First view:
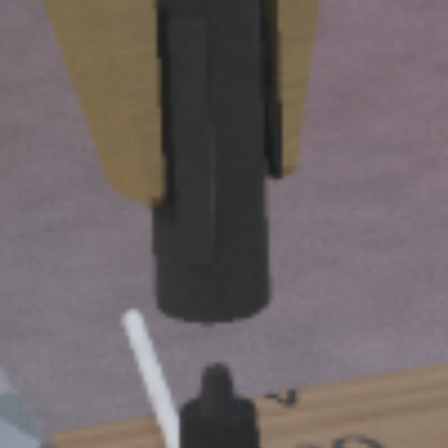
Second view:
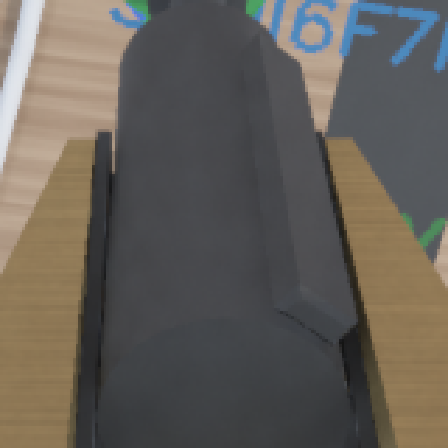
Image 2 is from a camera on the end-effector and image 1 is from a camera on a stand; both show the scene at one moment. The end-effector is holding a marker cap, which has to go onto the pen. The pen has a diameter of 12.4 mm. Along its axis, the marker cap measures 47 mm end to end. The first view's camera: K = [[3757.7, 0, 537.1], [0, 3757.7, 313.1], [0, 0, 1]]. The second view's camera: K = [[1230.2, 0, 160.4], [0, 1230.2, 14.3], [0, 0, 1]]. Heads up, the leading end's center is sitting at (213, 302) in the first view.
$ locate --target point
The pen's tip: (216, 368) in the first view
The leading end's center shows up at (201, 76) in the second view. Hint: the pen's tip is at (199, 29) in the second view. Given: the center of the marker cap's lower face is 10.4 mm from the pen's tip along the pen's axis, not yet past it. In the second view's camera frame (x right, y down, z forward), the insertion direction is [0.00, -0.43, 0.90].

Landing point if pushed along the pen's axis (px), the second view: (199, 29)
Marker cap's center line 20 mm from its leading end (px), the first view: (207, 172)
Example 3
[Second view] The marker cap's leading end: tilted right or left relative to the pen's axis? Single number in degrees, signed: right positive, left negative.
0
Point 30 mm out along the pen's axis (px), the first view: (207, 175)
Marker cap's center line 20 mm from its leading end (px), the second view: (209, 188)
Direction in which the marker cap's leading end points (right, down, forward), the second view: [0.00, -0.43, 0.90]
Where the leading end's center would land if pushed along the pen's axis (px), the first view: (216, 368)
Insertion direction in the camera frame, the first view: [0.01, 0.92, 0.39]
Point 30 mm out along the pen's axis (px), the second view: (208, 185)
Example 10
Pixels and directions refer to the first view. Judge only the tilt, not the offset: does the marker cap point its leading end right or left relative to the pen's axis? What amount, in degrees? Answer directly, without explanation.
0°
